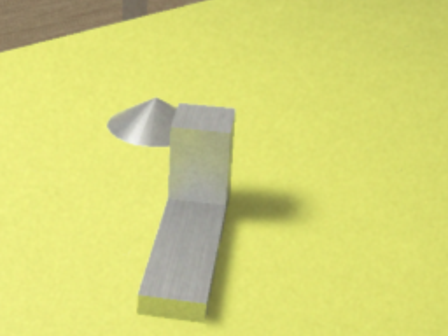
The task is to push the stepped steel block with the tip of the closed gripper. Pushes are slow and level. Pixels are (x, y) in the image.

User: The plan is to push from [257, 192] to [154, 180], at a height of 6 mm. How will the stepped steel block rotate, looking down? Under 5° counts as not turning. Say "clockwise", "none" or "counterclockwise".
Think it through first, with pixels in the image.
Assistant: In the image, it goes mostly left.
The center of mass is at [195, 193]. Projected to the push's height, it's at [194, 216].
The push's line passes above the center of mass.
Pushing left, above the center of mass, turns it counterclockwise.
Answer: counterclockwise
